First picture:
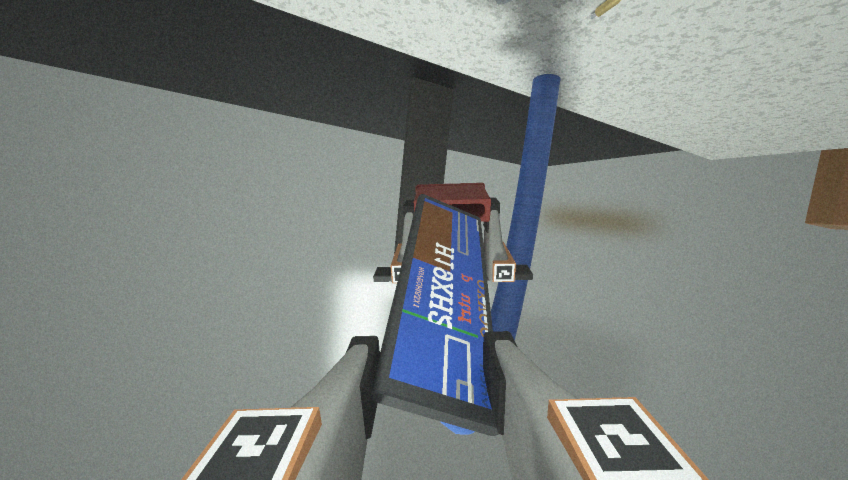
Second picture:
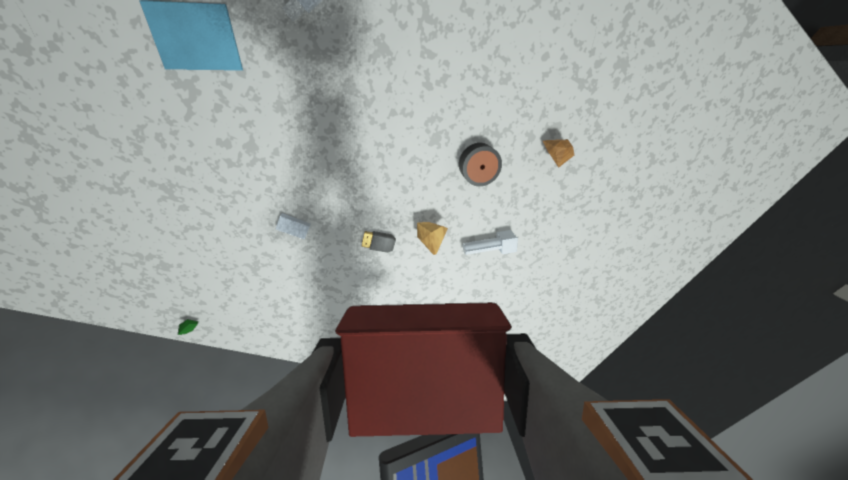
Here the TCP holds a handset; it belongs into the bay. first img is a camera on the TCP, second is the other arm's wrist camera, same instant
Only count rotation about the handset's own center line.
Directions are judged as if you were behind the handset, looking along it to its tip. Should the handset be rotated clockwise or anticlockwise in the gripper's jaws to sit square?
Anticlockwise

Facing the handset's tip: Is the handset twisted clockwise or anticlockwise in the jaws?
Anticlockwise

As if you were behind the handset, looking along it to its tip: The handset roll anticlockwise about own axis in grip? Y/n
No

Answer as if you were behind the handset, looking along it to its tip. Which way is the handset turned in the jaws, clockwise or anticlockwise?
Clockwise

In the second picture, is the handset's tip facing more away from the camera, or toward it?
Toward
